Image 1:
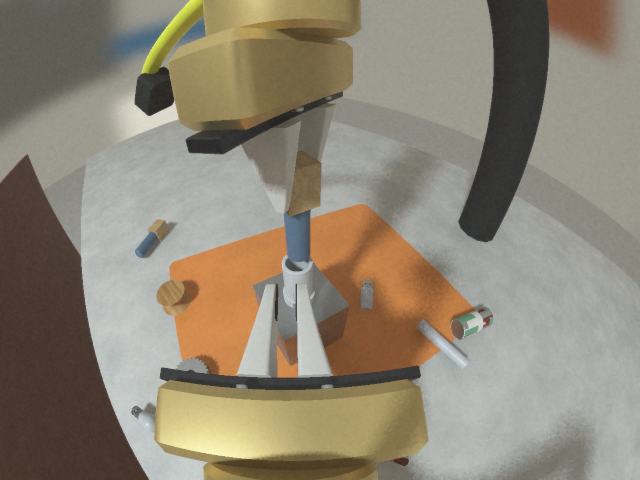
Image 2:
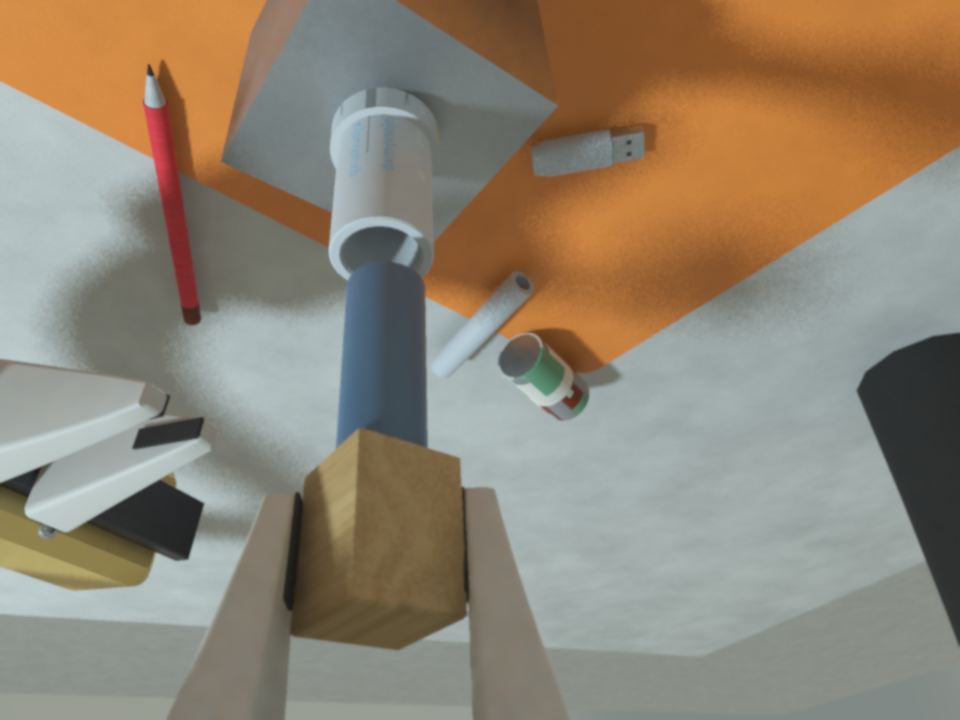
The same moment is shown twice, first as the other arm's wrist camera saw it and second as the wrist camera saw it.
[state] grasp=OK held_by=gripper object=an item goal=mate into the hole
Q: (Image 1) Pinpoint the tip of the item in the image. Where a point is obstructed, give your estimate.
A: (298, 255)

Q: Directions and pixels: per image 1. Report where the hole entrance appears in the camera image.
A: (297, 262)

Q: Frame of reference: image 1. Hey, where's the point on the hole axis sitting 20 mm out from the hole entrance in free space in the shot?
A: (296, 242)

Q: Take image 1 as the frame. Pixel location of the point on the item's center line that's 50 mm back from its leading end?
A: (296, 196)

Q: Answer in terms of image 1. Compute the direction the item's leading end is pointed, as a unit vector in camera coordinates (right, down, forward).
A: [-0.03, 0.74, 0.67]

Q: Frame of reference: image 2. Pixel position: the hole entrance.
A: (381, 256)

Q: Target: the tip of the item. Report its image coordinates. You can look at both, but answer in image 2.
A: (386, 283)

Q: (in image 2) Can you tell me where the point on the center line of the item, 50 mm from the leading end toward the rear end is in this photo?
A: (381, 489)

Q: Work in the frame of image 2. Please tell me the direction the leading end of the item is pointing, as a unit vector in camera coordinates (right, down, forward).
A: [-0.06, -0.81, 0.59]

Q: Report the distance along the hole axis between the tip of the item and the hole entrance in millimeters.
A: 7.0 mm

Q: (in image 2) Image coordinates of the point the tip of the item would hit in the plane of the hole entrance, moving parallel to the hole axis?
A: (387, 260)

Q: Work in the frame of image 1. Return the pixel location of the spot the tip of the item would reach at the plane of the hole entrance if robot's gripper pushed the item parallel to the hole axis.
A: (299, 261)
